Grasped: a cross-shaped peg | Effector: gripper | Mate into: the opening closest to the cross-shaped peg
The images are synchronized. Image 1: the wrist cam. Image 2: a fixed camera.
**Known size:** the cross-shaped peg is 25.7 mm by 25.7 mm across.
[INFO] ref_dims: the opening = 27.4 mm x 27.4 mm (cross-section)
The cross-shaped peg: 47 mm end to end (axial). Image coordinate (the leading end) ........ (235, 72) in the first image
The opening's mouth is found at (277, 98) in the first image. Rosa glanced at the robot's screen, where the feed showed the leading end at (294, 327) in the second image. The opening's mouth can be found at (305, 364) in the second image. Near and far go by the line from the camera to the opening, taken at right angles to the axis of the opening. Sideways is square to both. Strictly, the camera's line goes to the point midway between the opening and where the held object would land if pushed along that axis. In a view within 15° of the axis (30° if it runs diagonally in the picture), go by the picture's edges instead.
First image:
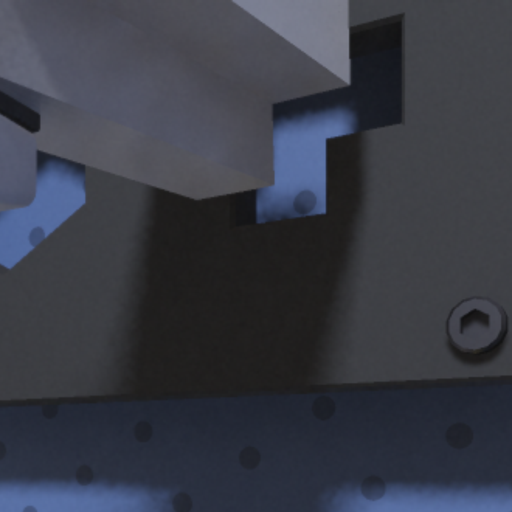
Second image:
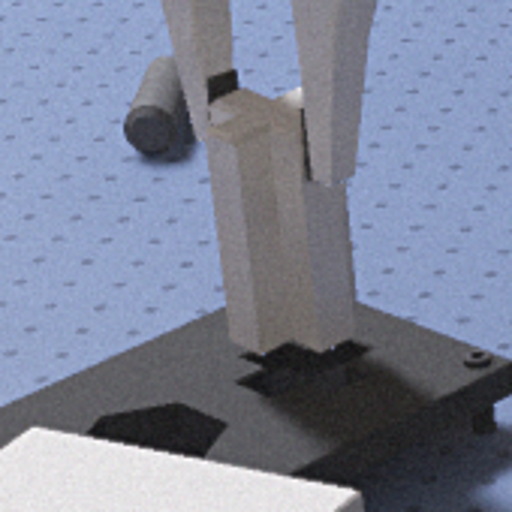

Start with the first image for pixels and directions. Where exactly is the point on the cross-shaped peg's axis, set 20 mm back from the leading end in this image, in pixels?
(134, 13)

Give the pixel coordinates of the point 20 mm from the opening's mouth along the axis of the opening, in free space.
(197, 29)

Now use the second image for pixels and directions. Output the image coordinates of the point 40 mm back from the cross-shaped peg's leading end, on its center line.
(274, 145)

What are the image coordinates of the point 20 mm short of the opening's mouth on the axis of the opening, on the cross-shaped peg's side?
(293, 273)

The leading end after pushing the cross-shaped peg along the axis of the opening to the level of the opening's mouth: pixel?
(300, 366)

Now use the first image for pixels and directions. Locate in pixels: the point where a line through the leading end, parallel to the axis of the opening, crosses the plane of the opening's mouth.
(267, 98)

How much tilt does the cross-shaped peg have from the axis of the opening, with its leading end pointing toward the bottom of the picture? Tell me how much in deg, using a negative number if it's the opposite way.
-4.6

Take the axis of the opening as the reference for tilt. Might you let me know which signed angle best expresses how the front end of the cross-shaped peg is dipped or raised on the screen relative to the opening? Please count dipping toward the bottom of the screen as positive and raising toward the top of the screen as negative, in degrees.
-4.6°

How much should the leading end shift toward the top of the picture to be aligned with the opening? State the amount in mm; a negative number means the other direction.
0.7

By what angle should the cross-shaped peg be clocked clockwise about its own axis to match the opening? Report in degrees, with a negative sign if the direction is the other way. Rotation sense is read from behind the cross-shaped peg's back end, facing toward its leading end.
0.0

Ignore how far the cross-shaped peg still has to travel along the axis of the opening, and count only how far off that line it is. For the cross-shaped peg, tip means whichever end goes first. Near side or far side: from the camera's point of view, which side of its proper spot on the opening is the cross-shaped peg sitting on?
Far side

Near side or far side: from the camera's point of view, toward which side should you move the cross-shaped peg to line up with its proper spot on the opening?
Near side

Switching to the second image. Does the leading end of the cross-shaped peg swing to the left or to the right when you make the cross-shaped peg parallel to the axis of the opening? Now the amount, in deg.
Right, 1.1°
